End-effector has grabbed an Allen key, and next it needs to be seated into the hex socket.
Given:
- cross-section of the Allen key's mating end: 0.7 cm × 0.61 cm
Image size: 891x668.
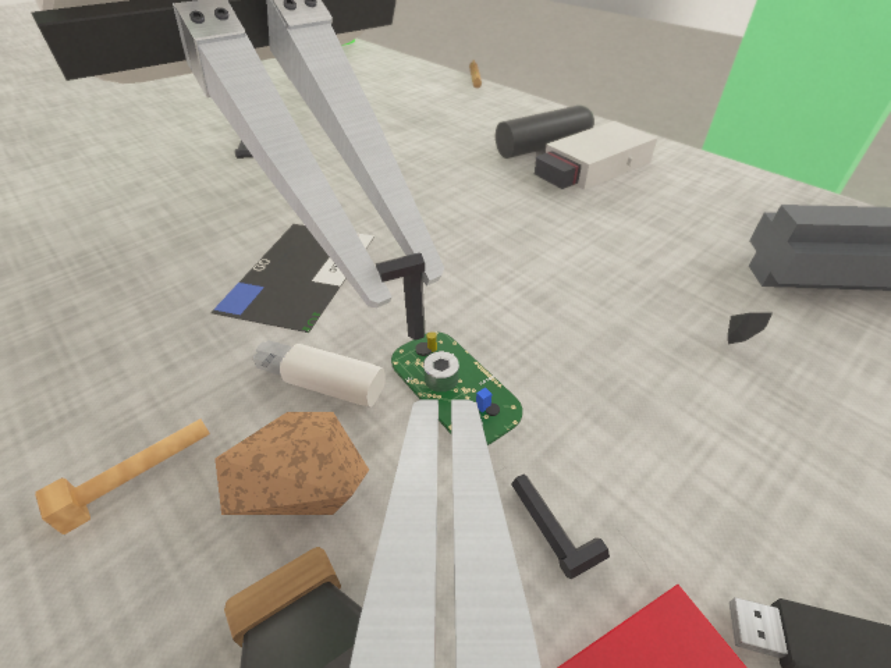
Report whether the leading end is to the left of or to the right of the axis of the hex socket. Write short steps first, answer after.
Leading end at (416, 334), hex socket at (441, 363)
Gap along the axis ≈ 22.6 mm
Pushed straight in, it lands at (419, 374)
Its miss has a component of 22.1 px left
Scale that way ≈ 2.43 px/mm
Offset = 22.1 / 2.43 = 9.1 mm
Answer: left
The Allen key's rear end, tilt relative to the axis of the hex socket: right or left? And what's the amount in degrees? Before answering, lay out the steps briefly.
Leading end at (416, 334)
30 mm back along its center line: (412, 270)
If it were straight, that would be at (412, 270)
The difference has a component of 0.0 px left
At about 3.02 px/mm, that's 0.0 / 3.02 = 0.0 mm
Its rear end leans asin(0.0 / 30) = 0° that way
Answer: 0°
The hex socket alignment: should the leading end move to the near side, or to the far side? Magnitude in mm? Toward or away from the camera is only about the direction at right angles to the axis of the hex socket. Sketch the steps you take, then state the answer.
Leading end at (416, 334), hex socket at (441, 363)
Gap along the axis ≈ 22.6 mm
Pushed straight in, it lands at (419, 374)
Its miss has a component of 9.3 px to the near side
Scale that way ≈ 1.82 px/mm
Offset = 9.3 / 1.82 = 5.1 mm
Answer: far side, 5.1 mm
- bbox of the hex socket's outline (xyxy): [433, 357, 449, 370]
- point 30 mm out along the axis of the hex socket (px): (440, 309)
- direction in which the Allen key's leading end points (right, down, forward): [0.01, 0.71, 0.70]
